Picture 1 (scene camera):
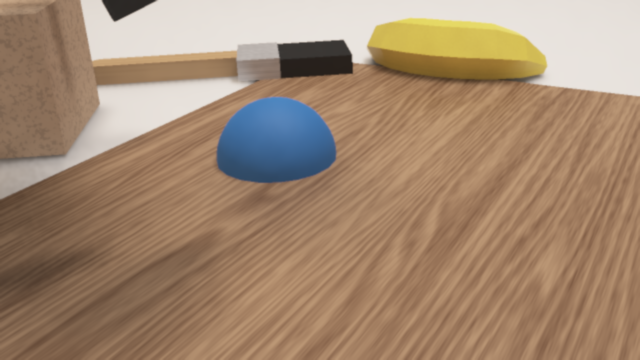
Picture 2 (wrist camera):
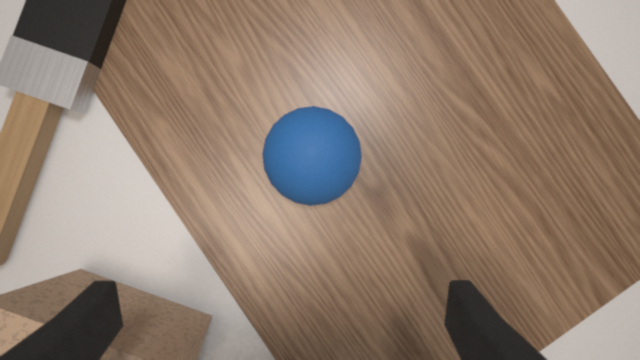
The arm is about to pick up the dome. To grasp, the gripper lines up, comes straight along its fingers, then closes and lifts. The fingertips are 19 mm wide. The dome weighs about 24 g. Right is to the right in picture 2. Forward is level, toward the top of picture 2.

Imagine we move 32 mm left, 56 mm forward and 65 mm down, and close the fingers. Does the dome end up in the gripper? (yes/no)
no

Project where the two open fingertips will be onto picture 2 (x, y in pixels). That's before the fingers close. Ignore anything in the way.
(119, 155) and (339, 156)

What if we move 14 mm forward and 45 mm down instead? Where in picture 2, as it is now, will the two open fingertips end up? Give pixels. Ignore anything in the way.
(168, 245) and (413, 245)

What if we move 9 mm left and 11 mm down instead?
(110, 296) and (412, 296)
